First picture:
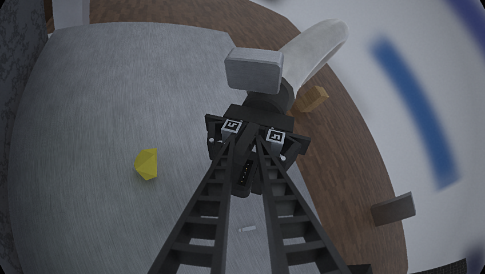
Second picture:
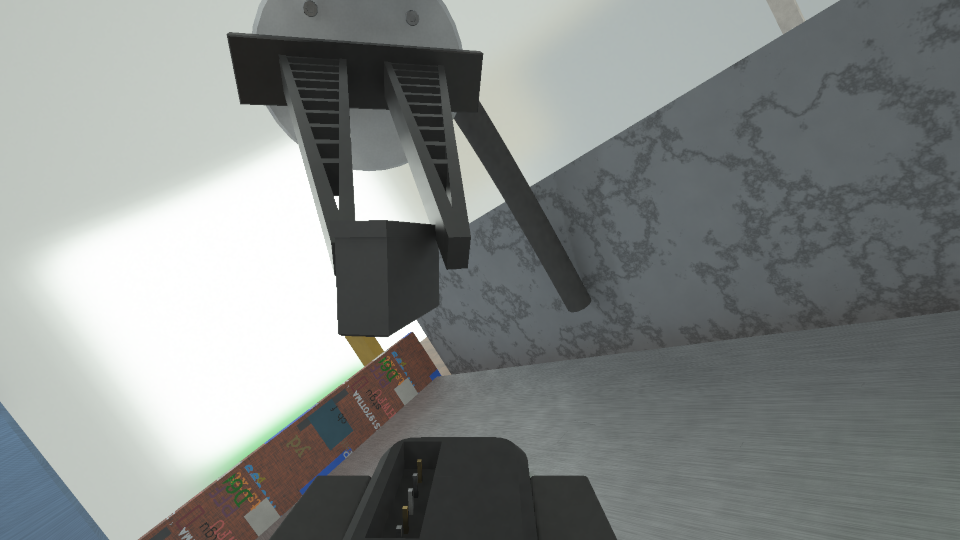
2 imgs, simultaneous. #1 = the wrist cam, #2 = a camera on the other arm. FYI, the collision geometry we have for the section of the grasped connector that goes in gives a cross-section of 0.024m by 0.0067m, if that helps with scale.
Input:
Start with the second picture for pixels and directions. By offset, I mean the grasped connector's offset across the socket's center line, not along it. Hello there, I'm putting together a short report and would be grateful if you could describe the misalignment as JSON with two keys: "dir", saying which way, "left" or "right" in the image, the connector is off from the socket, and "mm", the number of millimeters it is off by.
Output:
{"dir": "left", "mm": 0.7}
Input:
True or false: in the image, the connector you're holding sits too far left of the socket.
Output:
True
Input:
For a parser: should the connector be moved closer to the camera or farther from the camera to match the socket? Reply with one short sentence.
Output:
It should be moved farther from the camera.
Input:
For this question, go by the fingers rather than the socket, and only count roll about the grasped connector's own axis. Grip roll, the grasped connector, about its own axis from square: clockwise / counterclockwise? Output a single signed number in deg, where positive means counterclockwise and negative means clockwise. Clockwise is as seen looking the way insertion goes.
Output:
-25.1
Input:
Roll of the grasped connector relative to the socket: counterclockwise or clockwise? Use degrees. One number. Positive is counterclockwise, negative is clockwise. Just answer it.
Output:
-7.3
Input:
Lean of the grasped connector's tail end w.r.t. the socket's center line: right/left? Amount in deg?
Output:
Right, 1.7 deg
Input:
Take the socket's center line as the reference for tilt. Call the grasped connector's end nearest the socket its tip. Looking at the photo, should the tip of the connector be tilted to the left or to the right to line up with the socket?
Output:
To the right.
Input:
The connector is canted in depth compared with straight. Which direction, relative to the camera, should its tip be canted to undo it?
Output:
Away from the camera
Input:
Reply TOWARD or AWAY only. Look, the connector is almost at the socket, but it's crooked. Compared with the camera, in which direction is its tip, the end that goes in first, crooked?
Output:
TOWARD
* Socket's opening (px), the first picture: (245, 171)
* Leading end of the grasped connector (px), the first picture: (246, 150)
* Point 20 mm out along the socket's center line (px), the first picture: (245, 158)
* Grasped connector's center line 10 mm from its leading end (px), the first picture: (246, 141)
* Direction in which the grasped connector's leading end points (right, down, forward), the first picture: [0.03, 0.60, 0.80]
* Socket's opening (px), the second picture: (409, 481)
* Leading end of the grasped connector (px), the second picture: (397, 318)
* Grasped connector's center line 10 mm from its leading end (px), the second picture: (395, 252)
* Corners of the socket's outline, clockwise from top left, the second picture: (403, 441), (441, 441), (419, 538), (364, 537)
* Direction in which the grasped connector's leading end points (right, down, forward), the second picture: [0.00, 1.00, 0.08]
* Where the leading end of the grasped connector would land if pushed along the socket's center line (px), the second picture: (405, 488)
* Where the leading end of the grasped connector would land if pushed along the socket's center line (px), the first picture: (246, 170)
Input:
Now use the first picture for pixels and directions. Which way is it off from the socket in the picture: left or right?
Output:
Right
